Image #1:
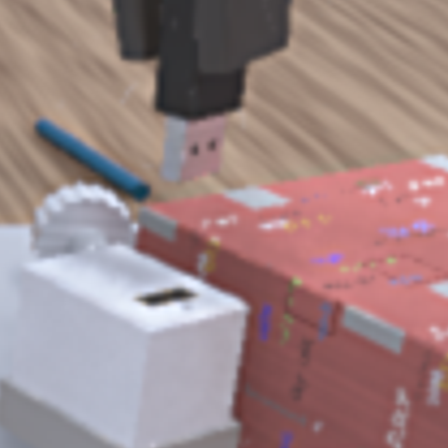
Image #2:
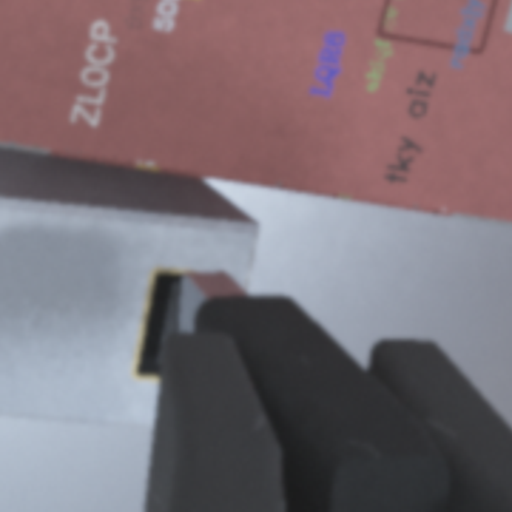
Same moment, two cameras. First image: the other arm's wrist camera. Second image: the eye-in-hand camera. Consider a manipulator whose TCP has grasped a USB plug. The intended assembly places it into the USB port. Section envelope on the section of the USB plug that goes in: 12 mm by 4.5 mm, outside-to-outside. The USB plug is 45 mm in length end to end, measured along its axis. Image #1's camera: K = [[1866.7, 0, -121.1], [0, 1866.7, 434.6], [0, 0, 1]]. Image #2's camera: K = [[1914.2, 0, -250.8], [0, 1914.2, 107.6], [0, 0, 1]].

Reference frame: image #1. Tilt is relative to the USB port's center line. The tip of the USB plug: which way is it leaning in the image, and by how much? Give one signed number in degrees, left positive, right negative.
-2.1°
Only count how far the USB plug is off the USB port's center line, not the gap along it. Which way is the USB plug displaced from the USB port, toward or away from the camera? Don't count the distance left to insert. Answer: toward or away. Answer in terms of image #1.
away
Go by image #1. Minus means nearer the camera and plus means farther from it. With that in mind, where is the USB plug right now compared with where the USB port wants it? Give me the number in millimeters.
+8.6 mm
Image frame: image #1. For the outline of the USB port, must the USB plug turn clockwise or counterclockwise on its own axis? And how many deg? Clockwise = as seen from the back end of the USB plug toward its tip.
clockwise, 6.7°
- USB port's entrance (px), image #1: [166, 297]
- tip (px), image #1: [190, 174]
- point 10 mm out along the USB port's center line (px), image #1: [173, 246]
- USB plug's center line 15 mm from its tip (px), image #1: [199, 94]
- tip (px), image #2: [200, 327]
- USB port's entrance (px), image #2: [165, 325]
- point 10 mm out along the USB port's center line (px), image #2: [196, 358]
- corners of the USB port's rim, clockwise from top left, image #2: [155, 270], [196, 274], [175, 379], [134, 375]
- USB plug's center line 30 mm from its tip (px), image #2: [311, 458]
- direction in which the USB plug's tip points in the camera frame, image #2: [-0.08, -0.25, 0.96]
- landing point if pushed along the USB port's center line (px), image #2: [133, 260]
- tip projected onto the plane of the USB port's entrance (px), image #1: [175, 281]
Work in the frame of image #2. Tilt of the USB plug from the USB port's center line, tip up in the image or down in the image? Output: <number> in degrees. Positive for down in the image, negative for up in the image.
-0.7
